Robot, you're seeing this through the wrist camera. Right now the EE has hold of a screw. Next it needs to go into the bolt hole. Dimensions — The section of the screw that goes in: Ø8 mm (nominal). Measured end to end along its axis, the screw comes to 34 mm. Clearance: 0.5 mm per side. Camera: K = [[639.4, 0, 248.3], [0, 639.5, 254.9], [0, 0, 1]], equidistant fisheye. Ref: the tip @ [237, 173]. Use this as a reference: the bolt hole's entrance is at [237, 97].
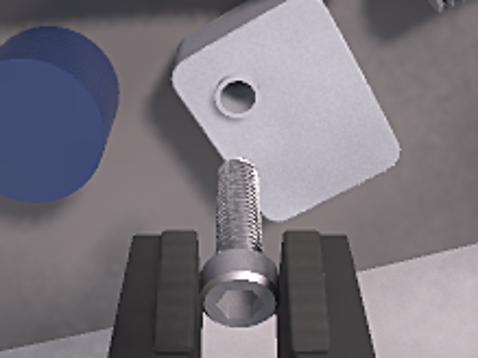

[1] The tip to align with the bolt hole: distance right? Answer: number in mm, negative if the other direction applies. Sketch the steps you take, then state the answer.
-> Tip at [237, 173], bolt hole at [237, 97]
Gap along the axis ≈ 44.0 mm
Pushed straight in, it lands at [232, 89]
Its miss has a component of 4.6 px left
Scale that way ≈ 3.97 px/mm
Offset = 4.6 / 3.97 = 1.2 mm
=> 1.2
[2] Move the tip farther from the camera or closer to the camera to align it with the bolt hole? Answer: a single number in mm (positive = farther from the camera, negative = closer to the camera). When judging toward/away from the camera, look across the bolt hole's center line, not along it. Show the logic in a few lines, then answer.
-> Tip at [237, 173], bolt hole at [237, 97]
Gap along the axis ≈ 44.0 mm
Pushed straight in, it lands at [232, 89]
Its miss has a component of 8.3 px closer to the camera
Scale that way ≈ 3.65 px/mm
Offset = 8.3 / 3.65 = 2.3 mm
=> 2.3
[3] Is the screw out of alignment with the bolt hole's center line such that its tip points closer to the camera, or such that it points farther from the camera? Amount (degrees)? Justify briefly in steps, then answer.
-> If it were straight, the screw would be seen about 29° from end-on
It's seen about 35° from end-on
Its back end leans 35 - 29 = 6° farther from the camera, so its tip points closer to the camera
=> closer, 6°
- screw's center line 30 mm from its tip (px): [239, 285]
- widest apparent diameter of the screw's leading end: 40 px
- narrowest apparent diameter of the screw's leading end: 32 px
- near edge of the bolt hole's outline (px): [236, 81]
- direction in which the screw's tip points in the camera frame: [-0.02, -0.68, 0.74]
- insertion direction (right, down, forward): [-0.04, -0.59, 0.80]
